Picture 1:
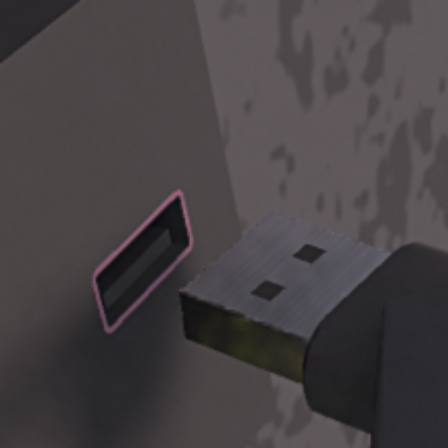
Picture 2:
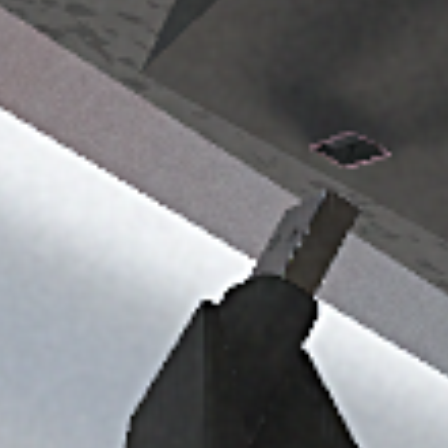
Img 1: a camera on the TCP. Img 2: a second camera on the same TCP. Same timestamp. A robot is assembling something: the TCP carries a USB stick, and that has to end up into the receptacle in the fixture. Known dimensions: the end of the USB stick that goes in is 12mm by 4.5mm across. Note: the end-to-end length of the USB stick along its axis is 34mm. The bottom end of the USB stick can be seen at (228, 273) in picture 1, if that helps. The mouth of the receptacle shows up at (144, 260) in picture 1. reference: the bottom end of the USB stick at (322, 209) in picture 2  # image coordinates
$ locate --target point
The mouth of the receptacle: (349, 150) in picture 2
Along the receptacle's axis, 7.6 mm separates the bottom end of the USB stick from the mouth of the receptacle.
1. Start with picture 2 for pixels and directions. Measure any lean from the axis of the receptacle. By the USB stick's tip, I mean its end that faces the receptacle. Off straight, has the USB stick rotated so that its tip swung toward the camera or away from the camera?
Away from the camera

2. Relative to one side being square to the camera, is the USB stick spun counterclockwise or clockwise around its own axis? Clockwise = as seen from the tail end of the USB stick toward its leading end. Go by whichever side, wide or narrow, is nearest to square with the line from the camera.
Clockwise

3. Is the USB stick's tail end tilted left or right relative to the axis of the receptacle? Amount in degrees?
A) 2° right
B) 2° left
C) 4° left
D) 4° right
C

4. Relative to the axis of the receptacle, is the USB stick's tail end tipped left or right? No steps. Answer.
Left

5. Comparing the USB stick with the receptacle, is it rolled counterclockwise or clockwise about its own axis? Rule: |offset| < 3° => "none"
none

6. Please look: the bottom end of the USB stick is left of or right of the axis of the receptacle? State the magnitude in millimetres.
0 mm

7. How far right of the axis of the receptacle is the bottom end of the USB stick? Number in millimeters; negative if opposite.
0
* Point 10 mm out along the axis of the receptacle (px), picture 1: (256, 278)
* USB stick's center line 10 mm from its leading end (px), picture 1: (339, 314)
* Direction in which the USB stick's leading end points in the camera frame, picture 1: [-0.84, -0.34, 0.42]
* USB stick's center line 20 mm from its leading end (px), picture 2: (240, 358)
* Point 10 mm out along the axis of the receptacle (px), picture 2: (313, 228)
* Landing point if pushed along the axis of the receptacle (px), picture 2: (349, 150)
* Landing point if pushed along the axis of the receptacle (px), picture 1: (143, 259)
